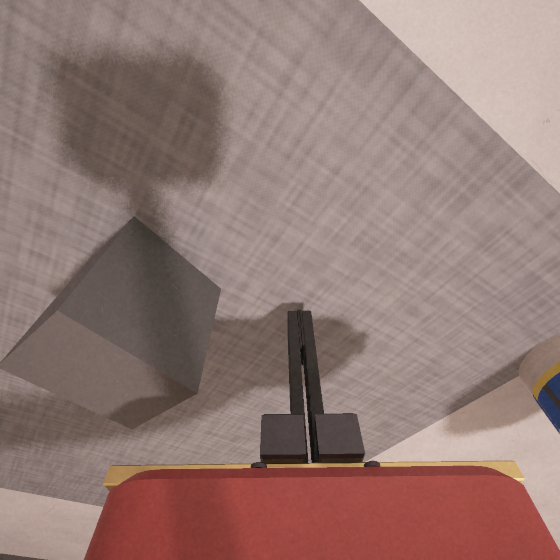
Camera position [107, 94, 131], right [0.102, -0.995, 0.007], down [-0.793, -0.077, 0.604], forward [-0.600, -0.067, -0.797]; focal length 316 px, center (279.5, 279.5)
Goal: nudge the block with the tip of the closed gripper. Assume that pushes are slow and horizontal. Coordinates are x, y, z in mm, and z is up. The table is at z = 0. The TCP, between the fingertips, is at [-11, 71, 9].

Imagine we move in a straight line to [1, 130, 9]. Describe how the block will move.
It slides along with almost no turn.
